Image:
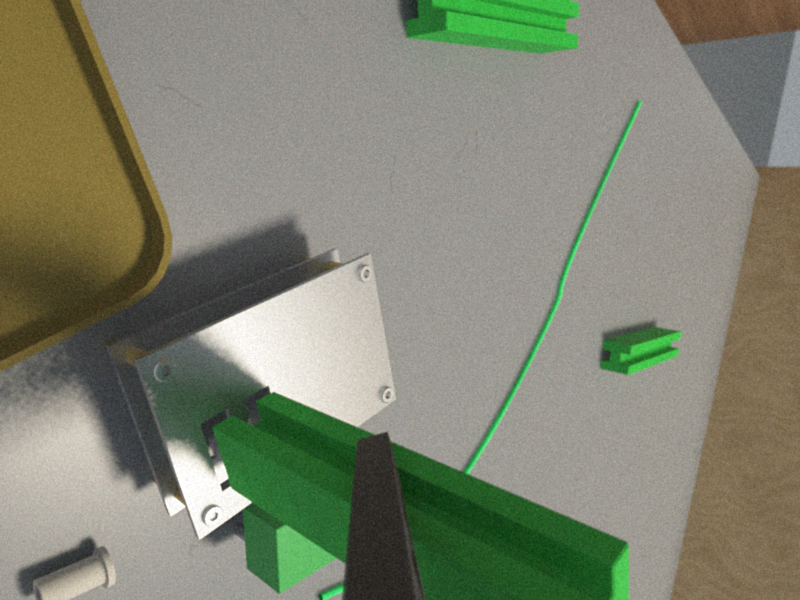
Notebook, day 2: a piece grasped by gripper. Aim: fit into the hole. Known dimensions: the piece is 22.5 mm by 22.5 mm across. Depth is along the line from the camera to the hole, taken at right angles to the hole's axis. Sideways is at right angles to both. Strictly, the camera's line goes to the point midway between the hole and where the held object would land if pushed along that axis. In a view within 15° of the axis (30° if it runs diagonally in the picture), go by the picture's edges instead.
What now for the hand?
It's lined up and straight, so push it straight in.
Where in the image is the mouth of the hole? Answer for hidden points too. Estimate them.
(245, 437)
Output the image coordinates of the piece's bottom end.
(252, 438)
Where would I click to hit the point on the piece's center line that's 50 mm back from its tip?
(363, 498)
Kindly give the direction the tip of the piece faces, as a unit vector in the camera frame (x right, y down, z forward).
[-0.73, -0.15, 0.66]
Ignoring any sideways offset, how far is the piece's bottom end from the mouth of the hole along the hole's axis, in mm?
2.0 mm
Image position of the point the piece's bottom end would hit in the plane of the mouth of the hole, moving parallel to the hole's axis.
(248, 436)
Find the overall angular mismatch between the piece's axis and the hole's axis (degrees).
0°
